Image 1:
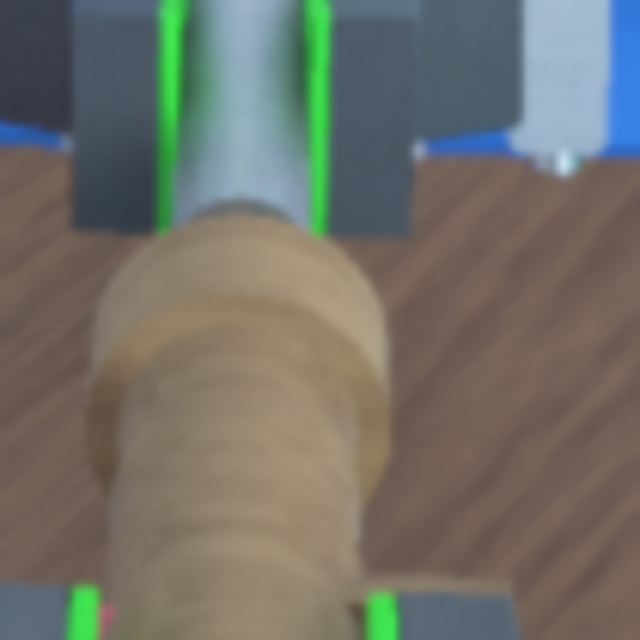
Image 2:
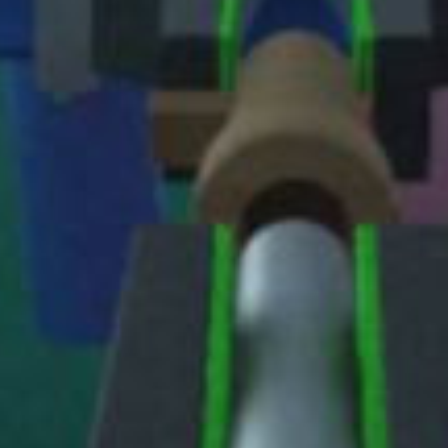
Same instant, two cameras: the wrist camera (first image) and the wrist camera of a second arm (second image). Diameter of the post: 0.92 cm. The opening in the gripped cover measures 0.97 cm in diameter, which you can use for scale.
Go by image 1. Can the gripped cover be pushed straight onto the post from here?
Yes. It's lined up and straight, so push it straight on.
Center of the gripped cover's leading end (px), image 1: (239, 343)
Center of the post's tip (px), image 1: (240, 261)
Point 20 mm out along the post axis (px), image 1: (238, 414)
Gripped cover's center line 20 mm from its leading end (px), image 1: (235, 514)
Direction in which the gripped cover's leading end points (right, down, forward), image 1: [0.02, -0.33, 0.94]
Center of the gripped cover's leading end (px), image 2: (295, 232)
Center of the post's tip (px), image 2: (295, 275)
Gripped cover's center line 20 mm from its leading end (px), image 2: (295, 168)
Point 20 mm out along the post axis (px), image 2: (295, 203)
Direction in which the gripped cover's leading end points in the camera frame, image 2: [0.00, 0.09, -1.00]
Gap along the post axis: 11.2 mm
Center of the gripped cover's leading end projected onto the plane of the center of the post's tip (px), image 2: (295, 275)
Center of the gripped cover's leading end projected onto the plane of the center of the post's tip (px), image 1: (241, 260)
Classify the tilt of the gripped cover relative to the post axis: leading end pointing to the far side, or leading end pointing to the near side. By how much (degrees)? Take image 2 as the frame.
0°
